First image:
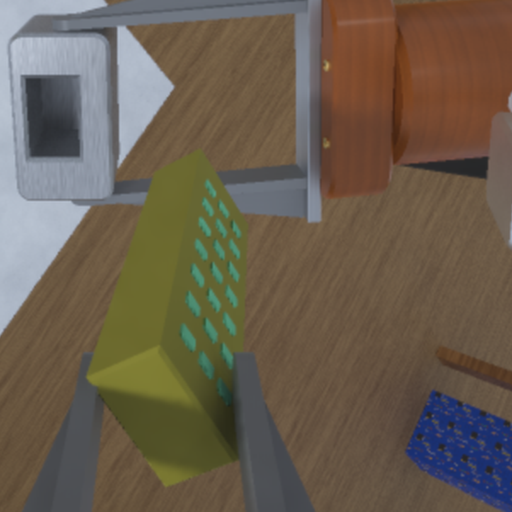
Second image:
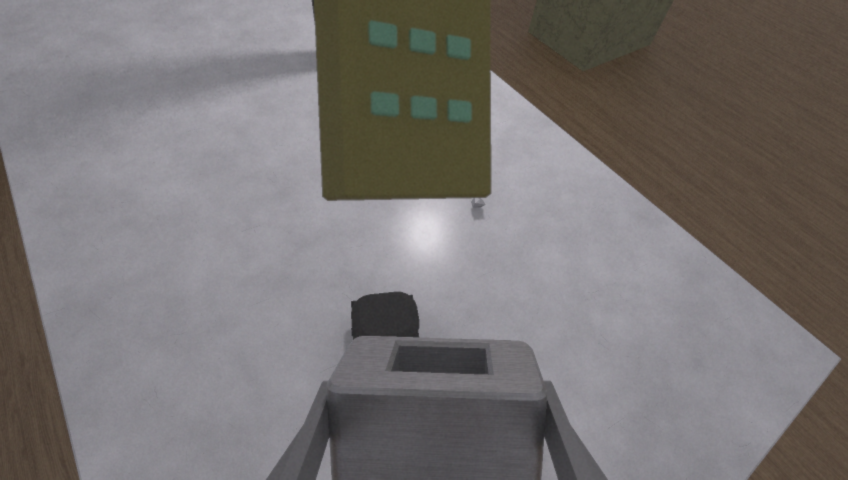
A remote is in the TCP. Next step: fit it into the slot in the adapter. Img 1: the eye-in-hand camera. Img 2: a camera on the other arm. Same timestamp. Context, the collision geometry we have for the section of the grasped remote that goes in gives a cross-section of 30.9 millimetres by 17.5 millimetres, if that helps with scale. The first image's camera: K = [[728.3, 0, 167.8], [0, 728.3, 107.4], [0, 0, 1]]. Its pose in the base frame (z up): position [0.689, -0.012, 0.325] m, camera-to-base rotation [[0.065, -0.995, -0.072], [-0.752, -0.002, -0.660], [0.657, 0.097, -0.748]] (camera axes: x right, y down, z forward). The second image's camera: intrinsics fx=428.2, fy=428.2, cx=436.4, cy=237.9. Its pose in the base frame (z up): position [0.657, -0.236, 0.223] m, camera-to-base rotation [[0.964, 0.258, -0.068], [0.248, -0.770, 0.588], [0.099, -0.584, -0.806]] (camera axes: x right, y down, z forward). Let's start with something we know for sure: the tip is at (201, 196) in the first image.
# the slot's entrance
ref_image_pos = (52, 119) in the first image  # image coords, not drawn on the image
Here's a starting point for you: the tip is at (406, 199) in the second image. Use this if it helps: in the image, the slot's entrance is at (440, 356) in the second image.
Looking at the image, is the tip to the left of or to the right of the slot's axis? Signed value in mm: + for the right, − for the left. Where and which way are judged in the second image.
-9.3
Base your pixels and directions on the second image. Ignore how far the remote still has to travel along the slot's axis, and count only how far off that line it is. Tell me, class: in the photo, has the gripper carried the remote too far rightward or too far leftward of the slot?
It has carried it too far leftward.
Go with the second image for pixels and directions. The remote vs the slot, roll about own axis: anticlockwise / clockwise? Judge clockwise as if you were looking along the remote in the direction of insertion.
anticlockwise
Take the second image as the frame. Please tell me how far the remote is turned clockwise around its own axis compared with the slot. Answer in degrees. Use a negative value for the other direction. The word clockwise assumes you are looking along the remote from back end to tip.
-31.2
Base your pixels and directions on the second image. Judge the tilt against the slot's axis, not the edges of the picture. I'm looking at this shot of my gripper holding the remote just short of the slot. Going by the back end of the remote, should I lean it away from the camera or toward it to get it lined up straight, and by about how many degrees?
Toward the camera, 7.0°
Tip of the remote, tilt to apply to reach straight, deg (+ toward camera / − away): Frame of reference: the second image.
-7.0°
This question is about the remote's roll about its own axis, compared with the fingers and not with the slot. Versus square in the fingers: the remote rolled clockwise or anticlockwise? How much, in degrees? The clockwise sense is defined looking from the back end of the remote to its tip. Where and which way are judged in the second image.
anticlockwise, 31.3°
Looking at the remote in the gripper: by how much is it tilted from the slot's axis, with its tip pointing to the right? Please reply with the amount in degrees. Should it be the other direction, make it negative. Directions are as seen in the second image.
+1.3
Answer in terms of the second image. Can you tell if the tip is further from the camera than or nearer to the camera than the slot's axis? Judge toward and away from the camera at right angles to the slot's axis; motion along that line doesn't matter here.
nearer
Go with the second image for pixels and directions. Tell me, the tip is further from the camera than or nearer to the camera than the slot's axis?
nearer
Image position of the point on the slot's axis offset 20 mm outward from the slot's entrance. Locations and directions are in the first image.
(44, 135)
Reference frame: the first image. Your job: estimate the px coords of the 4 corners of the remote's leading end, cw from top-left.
(158, 171), (200, 150), (244, 222), (203, 241)
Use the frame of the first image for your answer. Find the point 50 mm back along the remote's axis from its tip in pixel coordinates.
(187, 280)
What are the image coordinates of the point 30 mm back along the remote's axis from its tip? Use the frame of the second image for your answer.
(402, 51)
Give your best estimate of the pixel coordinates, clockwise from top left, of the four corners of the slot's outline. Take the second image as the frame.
(399, 341), (485, 344), (488, 372), (390, 368)
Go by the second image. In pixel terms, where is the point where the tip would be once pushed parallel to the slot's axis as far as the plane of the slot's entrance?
(409, 472)
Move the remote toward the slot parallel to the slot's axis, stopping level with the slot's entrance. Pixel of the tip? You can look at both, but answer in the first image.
(194, 130)
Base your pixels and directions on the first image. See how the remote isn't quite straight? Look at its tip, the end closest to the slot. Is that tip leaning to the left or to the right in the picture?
Right
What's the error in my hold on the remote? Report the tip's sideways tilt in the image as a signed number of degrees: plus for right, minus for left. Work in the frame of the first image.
6.5°
